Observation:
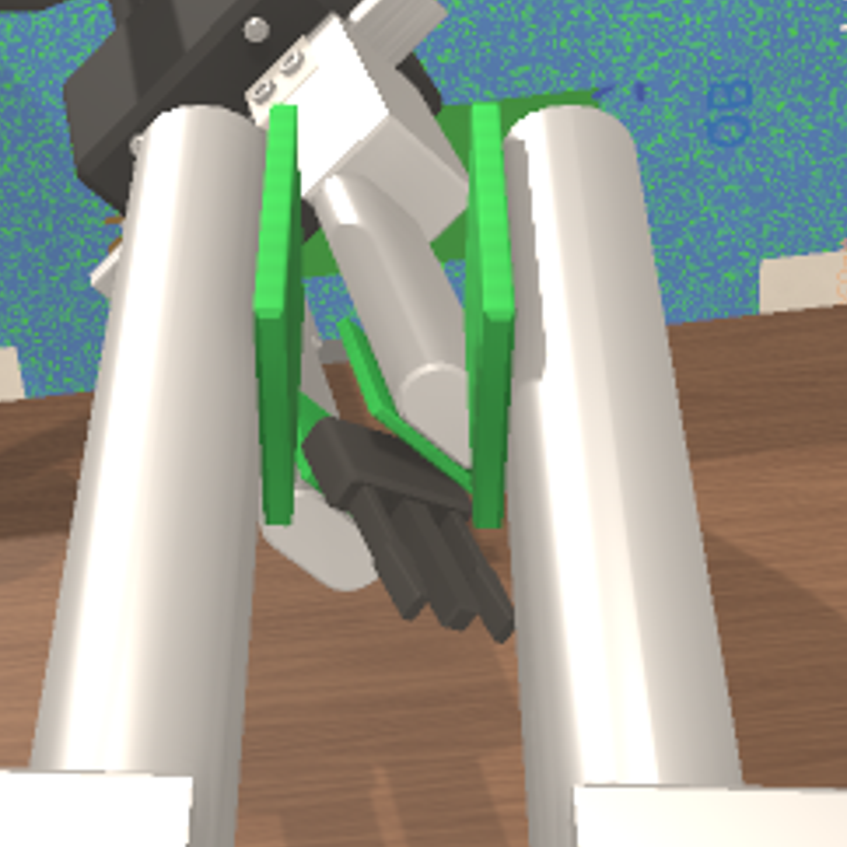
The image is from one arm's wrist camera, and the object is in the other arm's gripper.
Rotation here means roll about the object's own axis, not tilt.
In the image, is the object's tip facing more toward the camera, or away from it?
toward

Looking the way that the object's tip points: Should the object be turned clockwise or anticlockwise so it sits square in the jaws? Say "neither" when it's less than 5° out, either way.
anticlockwise

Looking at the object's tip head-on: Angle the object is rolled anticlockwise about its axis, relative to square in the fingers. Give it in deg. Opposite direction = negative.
15
